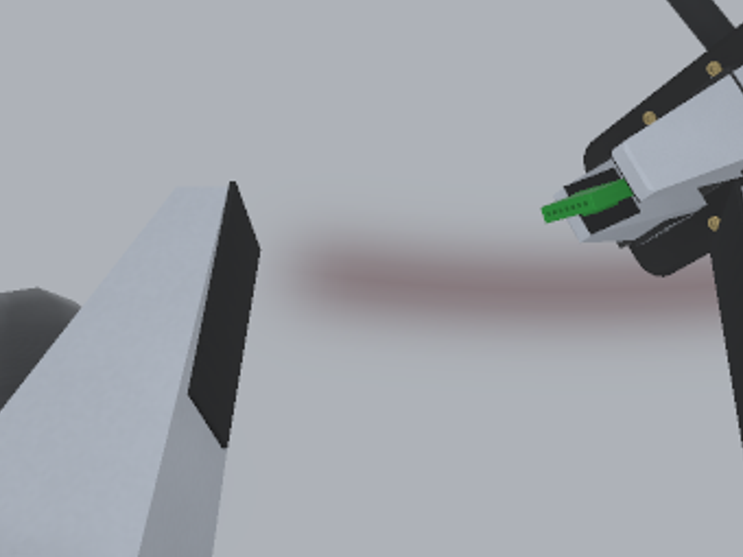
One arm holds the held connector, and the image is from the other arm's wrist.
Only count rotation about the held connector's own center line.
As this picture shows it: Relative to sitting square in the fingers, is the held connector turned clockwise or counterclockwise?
Clockwise

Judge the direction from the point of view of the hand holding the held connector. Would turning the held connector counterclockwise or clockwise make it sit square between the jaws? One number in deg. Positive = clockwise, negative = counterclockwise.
+15
